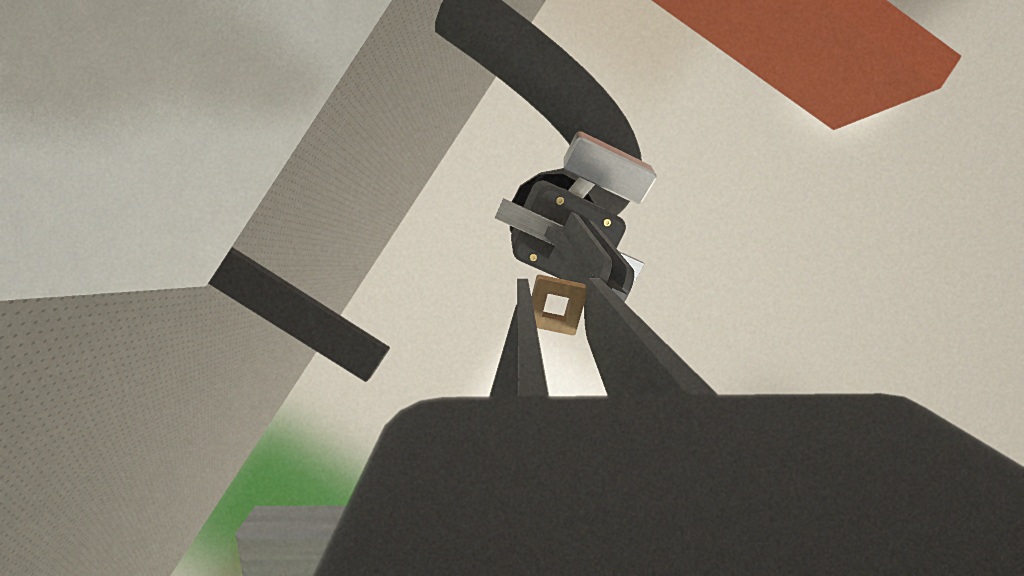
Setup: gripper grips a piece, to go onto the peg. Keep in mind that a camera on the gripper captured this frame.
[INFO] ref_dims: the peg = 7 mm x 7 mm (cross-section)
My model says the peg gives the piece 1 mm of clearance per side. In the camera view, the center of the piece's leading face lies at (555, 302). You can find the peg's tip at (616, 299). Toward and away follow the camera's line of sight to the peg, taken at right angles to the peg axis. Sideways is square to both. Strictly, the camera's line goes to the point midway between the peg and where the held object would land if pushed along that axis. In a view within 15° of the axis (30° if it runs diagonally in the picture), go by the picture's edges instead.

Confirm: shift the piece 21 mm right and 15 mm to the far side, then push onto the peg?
Not yet. Swing the piece's tail end 2° to the near side, pivoting on its leading end. Roll it 12° clockwise, as seen from its tail end. Then make that move, and slide it straight on.
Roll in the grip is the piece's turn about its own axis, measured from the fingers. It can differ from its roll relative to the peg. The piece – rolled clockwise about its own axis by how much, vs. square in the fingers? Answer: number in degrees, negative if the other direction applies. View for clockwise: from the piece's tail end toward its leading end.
+13
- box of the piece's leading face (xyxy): [525, 273, 585, 329]
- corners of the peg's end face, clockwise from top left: (612, 288), (627, 294), (619, 310), (604, 303)
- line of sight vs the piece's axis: 20°
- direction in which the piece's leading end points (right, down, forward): [-0.02, -0.31, 0.95]
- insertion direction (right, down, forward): [-0.03, -0.26, 0.96]
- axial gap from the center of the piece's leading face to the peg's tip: 10 mm
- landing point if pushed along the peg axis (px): (552, 294)
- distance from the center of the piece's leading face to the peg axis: 25 mm
